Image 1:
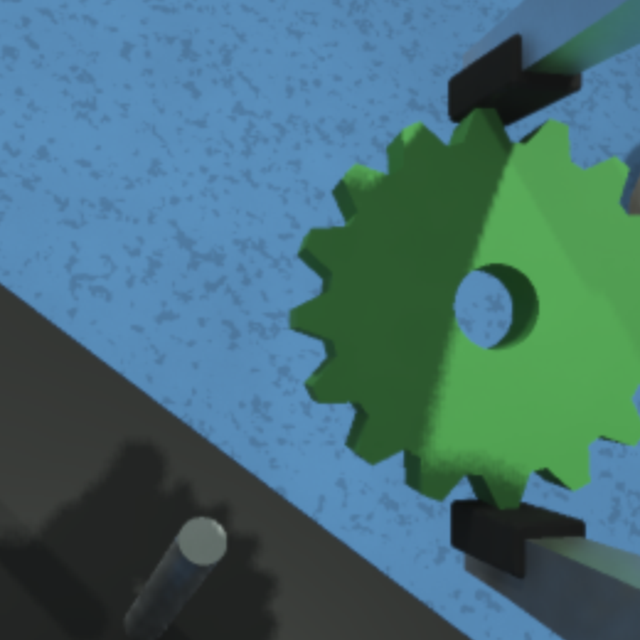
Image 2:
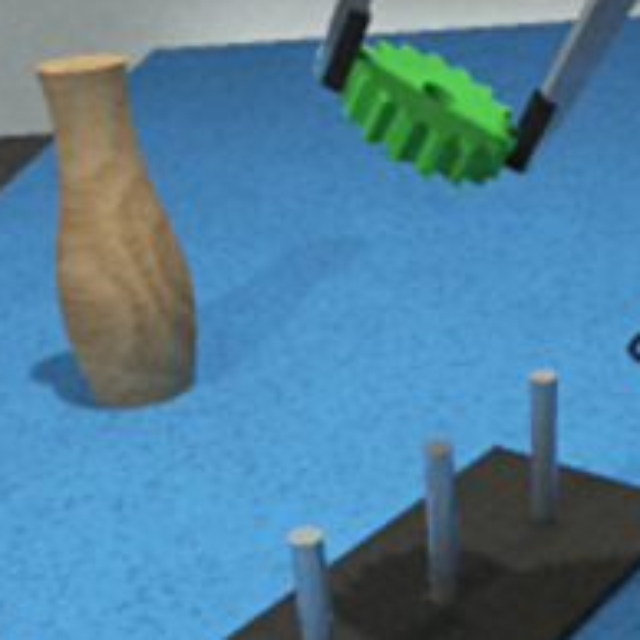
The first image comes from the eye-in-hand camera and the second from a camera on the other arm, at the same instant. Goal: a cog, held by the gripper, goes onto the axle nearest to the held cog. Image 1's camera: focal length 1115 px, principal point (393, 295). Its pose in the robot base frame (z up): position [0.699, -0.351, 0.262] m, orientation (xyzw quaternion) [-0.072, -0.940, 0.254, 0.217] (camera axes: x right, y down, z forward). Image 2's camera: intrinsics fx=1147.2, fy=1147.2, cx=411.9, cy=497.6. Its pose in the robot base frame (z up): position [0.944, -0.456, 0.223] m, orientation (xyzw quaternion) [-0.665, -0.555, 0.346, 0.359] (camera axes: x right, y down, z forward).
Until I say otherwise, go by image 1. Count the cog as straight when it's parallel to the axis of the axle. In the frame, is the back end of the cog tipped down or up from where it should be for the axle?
down
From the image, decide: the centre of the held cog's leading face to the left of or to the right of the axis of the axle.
right
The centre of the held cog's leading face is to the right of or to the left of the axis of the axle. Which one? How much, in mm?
right, 14.1 mm
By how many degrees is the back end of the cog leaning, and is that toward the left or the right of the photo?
9°, toward the left.
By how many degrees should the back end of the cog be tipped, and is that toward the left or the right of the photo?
9°, toward the right.
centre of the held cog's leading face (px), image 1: (473, 310)
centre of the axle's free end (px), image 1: (203, 540)
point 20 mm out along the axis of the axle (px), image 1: (230, 502)
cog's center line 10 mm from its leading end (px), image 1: (493, 307)
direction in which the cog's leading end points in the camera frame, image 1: [-0.17, 0.05, 0.98]
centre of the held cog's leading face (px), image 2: (420, 131)
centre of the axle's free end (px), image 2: (438, 446)
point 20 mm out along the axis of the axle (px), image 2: (434, 386)
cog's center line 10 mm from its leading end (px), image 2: (436, 99)
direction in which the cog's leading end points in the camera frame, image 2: [-0.42, 0.65, 0.63]
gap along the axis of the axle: 89.8 mm
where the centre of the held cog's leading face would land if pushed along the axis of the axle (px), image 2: (437, 425)
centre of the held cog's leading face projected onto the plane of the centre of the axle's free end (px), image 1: (275, 542)
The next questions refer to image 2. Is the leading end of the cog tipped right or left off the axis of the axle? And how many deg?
left, 28°
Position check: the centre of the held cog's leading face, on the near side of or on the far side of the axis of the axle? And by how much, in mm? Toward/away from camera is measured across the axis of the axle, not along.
far side, 14.2 mm
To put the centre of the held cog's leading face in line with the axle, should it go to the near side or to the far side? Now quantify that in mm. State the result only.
near side, 14.2 mm
